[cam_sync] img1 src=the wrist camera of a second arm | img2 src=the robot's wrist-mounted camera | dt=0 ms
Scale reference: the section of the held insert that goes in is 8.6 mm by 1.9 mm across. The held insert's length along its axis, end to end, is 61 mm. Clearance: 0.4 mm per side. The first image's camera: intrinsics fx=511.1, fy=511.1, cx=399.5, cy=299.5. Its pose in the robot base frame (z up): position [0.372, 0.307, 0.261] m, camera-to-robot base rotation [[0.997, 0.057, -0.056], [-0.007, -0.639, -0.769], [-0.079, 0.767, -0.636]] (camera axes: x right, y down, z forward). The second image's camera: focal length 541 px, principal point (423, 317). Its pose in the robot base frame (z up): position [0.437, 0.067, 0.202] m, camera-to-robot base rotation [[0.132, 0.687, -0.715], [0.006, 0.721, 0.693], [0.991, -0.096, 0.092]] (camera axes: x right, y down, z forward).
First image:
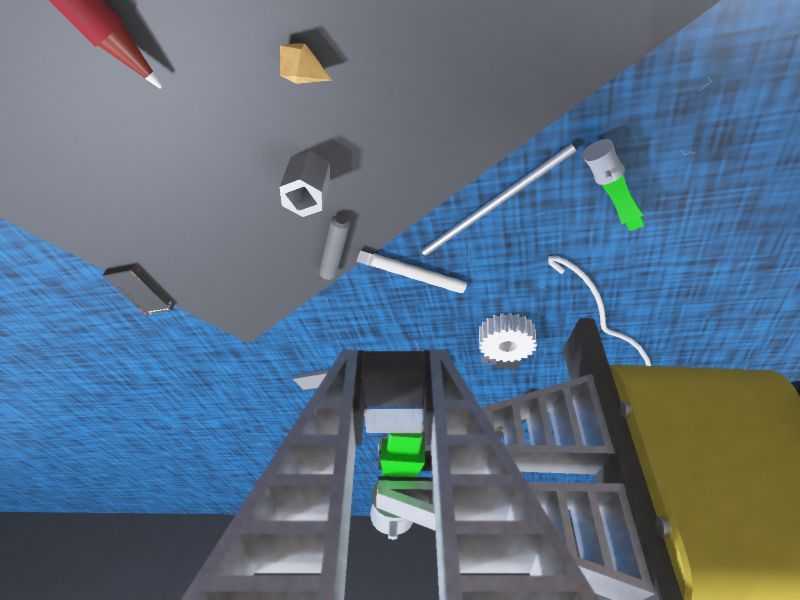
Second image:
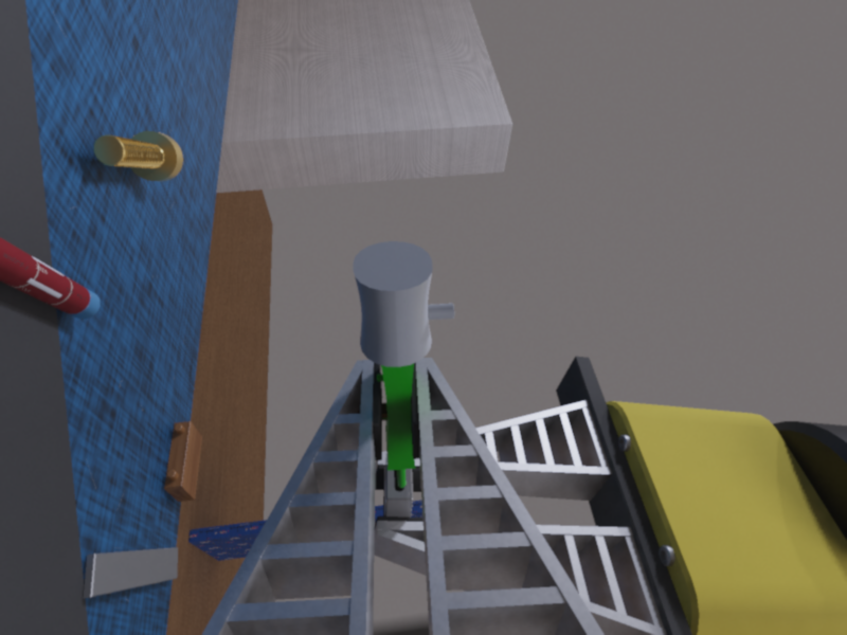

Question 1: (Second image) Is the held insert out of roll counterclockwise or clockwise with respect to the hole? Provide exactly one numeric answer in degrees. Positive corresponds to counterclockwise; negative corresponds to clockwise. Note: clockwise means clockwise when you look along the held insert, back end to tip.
+2
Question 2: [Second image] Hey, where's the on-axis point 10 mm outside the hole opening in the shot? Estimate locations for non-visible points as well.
(401, 452)
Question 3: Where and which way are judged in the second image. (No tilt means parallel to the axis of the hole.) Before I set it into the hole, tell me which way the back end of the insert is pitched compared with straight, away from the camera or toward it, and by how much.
Away from the camera by 3°
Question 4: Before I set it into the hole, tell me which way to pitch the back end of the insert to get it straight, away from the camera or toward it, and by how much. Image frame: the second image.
Toward the camera by 3°
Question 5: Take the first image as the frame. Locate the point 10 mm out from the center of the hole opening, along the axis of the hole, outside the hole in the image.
(394, 442)
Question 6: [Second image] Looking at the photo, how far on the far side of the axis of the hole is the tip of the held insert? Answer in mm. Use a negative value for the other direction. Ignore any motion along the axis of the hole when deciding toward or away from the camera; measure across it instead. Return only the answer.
-3
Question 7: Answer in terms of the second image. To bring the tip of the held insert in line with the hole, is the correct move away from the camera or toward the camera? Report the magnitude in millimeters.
Away, 3 mm
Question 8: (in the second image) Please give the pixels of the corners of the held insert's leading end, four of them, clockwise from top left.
(396, 459), (403, 458), (405, 487), (398, 487)
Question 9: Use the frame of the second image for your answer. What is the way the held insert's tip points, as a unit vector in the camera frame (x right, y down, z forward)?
[0.00, 0.77, 0.64]
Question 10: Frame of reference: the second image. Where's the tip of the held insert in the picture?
(401, 473)
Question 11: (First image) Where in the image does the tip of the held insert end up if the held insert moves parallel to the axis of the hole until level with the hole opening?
(406, 421)
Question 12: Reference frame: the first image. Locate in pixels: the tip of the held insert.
(405, 433)
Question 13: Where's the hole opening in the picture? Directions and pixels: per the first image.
(394, 421)
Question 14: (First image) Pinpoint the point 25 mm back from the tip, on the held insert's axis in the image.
(399, 472)
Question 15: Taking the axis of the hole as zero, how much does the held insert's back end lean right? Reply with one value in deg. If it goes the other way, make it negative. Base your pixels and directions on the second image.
-4
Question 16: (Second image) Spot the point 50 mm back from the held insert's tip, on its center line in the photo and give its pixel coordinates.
(394, 314)
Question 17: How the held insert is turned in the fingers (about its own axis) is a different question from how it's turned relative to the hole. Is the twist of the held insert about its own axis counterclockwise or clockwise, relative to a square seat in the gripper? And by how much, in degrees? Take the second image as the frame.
Counterclockwise, 2°
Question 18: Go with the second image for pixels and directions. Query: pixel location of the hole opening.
(399, 474)
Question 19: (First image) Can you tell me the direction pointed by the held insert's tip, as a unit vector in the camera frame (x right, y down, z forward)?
[0.07, -0.65, -0.76]
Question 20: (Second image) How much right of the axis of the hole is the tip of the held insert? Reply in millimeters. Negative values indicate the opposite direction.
0
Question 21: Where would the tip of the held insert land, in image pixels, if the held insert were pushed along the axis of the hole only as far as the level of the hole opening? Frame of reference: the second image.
(399, 485)
